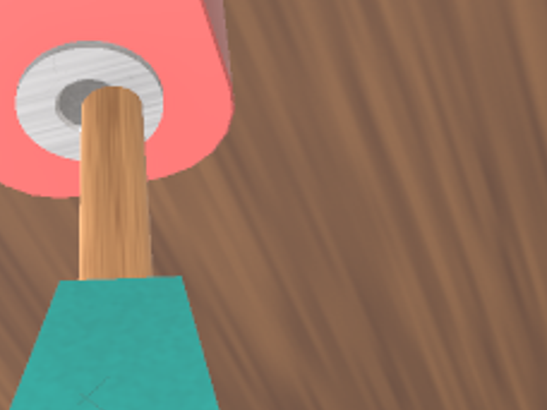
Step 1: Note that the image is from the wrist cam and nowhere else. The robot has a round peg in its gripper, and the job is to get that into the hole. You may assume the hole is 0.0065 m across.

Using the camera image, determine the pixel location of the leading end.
(112, 107)
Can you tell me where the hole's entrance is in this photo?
(89, 106)
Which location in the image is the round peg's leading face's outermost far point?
(110, 129)
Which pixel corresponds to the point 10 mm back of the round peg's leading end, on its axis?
(113, 179)
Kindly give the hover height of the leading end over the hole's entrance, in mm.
1.6
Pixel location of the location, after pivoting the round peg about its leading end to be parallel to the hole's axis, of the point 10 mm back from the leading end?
(108, 178)
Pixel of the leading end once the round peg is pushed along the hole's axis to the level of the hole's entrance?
(112, 96)
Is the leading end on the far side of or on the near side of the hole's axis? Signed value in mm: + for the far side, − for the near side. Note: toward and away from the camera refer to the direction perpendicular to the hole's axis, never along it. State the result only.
-1.4
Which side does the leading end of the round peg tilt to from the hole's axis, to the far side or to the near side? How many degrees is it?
1° to the near side
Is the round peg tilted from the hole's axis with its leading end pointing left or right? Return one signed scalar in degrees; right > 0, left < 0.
-3
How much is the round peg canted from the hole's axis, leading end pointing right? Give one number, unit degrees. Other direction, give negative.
-3
